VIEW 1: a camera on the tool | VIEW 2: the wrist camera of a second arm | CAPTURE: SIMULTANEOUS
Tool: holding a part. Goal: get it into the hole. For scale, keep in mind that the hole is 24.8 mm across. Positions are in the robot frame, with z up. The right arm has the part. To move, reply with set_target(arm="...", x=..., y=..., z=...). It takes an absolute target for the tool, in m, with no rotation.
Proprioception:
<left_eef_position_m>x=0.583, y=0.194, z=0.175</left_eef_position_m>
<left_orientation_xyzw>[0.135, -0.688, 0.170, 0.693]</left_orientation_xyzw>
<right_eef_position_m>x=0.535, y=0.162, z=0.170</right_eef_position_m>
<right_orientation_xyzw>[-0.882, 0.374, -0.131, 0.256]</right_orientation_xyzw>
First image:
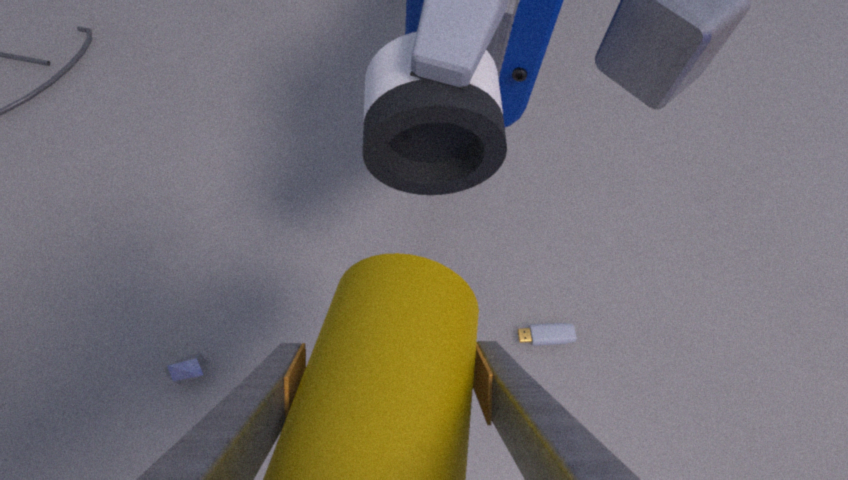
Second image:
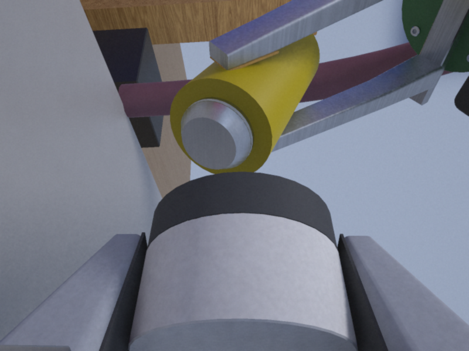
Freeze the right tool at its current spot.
set_target(arm="right", x=0.535, y=0.162, z=0.170)

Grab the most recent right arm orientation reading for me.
[-0.882, 0.374, -0.131, 0.256]
